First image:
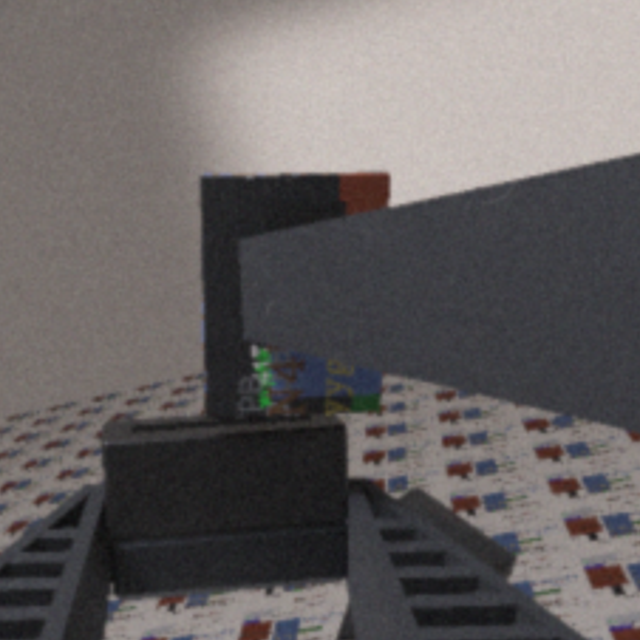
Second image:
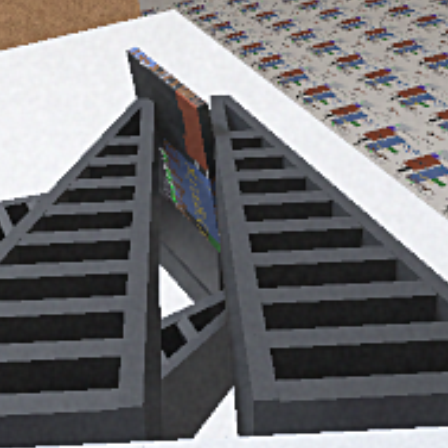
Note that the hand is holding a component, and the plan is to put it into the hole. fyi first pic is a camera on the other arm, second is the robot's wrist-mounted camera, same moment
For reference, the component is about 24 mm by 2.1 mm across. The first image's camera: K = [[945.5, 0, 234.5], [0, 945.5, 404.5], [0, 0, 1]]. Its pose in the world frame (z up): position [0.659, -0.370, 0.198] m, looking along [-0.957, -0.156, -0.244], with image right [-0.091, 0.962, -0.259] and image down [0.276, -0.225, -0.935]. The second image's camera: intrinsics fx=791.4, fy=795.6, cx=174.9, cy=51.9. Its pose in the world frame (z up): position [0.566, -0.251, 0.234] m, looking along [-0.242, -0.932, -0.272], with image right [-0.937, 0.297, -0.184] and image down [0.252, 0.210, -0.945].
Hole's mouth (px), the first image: (221,423)
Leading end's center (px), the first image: (292,413)
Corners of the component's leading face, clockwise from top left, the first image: (204,415), (376,407), (380,412), (205,420)
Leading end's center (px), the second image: (191,215)
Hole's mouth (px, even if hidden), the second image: (196,188)
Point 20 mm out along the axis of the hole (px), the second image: (189,103)
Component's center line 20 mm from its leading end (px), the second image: (175,131)
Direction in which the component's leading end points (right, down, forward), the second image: [0.15, 0.84, 0.51]
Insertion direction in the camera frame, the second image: [0.08, 0.89, 0.45]
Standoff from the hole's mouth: 2.4 mm
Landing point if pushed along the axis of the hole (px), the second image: (192,225)
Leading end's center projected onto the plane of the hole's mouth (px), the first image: (293,430)
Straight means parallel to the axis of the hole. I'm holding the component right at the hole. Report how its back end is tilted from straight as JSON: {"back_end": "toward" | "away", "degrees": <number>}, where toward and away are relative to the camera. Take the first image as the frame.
{"back_end": "toward", "degrees": 5.8}
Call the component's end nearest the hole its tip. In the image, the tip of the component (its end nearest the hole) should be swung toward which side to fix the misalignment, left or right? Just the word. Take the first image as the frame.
right
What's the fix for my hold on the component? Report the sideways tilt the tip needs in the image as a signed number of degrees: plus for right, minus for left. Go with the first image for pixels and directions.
2.0°
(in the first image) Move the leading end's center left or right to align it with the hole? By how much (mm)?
10.0 mm left
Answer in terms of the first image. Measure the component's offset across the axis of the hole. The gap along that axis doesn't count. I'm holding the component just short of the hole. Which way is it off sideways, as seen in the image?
Right.
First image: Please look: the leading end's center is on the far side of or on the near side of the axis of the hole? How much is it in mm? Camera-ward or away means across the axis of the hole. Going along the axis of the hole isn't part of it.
5.6 mm to the near side
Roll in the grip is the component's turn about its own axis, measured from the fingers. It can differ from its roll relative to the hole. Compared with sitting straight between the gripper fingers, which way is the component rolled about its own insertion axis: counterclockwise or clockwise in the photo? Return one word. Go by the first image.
counterclockwise
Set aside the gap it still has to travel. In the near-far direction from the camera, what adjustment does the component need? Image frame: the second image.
Move it farther from the camera.
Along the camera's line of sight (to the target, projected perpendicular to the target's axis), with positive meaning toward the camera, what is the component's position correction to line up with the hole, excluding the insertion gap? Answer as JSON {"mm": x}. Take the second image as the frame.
{"mm": -11.3}
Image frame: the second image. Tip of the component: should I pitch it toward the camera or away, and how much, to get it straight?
Toward, 4.1°
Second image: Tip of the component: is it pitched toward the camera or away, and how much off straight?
Away, 4.1°
